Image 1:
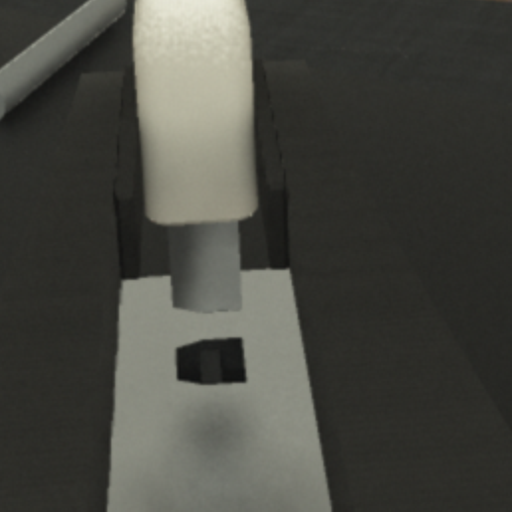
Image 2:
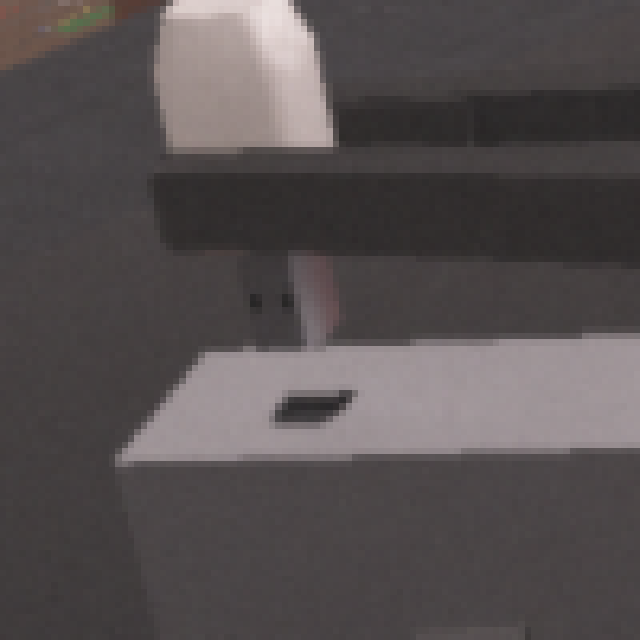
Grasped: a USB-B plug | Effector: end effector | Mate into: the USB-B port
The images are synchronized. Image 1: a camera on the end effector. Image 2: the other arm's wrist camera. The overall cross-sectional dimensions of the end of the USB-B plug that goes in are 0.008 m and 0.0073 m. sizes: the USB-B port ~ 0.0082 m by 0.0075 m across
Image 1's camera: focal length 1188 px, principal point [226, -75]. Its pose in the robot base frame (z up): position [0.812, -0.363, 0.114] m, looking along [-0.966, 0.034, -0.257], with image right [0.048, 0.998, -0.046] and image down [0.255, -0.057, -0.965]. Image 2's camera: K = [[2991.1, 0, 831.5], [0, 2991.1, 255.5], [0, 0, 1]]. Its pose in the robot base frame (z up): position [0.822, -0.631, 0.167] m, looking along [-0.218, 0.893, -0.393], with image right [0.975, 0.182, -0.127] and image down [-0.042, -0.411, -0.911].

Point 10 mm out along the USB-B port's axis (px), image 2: [292, 324]
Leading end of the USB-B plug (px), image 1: [206, 292]
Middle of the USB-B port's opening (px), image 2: [310, 408]
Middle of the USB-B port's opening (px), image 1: [210, 361]
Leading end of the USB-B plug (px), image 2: [295, 336]
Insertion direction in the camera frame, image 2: [0.13, 0.91, 0.39]
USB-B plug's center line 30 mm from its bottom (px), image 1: [191, 30]
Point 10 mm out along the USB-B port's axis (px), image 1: [205, 280]
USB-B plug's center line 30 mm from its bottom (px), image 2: [236, 71]
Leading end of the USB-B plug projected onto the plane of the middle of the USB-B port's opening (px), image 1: [210, 361]
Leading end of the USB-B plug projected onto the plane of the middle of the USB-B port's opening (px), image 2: [310, 408]
